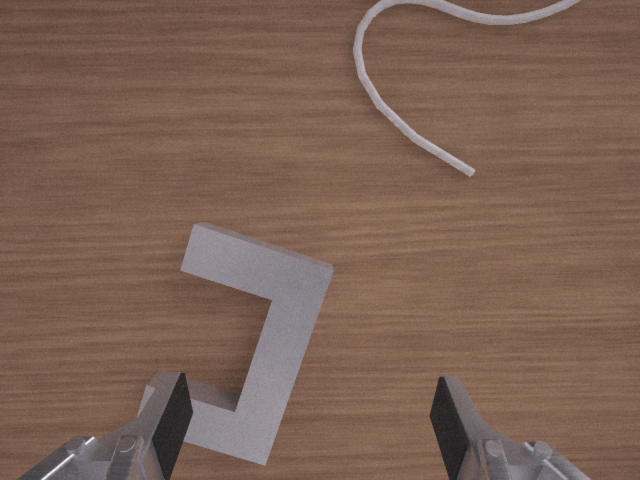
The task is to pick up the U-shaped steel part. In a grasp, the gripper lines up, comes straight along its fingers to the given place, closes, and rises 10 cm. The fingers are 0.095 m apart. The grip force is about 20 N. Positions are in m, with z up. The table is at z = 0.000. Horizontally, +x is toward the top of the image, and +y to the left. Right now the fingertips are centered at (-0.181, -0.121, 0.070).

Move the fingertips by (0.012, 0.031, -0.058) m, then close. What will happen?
It's held firmly, and lifts cleanly.

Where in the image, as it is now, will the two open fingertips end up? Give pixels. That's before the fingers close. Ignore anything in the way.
(170, 312) and (344, 315)

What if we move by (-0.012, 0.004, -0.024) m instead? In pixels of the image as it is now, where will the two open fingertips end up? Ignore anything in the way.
(200, 388) and (406, 390)

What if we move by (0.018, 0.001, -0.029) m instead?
(209, 321) and (413, 324)
